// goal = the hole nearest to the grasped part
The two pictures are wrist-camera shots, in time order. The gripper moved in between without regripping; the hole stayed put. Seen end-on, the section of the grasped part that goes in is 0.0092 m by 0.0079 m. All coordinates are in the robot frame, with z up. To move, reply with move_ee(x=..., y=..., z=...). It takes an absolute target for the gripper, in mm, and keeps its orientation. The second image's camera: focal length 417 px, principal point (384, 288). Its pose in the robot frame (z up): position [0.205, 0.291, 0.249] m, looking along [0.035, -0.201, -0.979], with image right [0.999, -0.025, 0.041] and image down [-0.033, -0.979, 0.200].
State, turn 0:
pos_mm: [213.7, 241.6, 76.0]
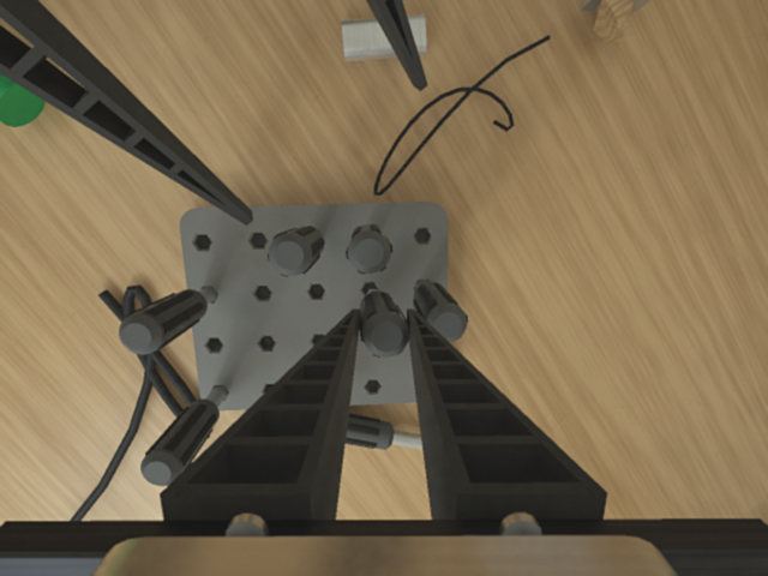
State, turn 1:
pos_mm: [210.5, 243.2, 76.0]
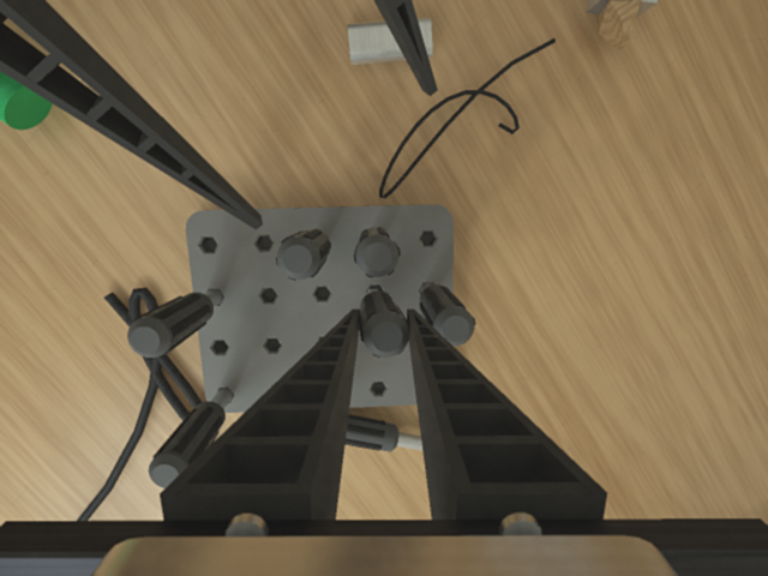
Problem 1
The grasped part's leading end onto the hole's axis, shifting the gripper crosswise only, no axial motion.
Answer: move_ee(x=212.1, y=243.4, z=76.0)
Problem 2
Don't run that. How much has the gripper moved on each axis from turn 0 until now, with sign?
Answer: [-3.2, 1.6, 0.0]
